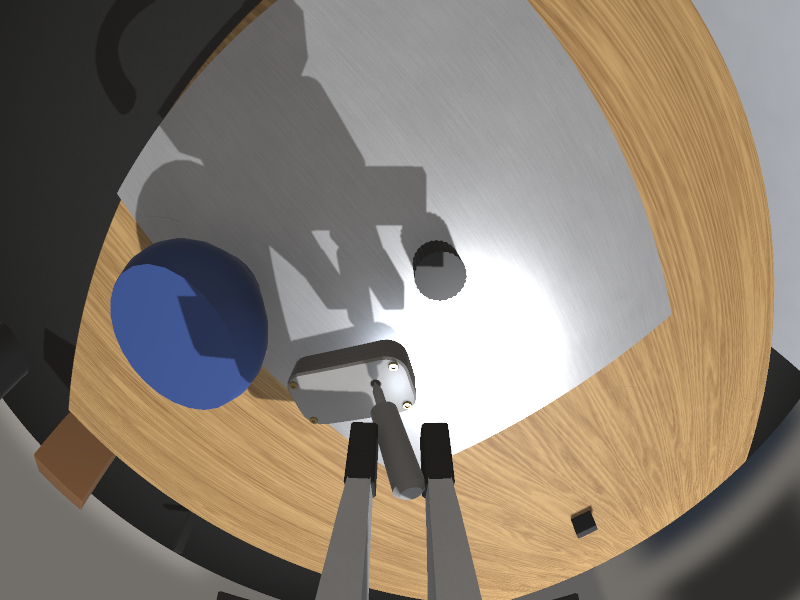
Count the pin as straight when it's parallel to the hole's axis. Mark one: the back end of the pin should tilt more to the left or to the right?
left
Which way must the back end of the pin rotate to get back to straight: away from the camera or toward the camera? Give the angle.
Away from the camera, 4.7°
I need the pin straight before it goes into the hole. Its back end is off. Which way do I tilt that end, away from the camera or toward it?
Away from the camera.
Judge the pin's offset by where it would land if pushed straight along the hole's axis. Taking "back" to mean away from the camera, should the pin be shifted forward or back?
back
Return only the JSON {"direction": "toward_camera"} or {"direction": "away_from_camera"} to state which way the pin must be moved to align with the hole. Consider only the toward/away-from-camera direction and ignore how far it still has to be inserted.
{"direction": "away_from_camera"}
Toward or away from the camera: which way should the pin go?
Away from the camera
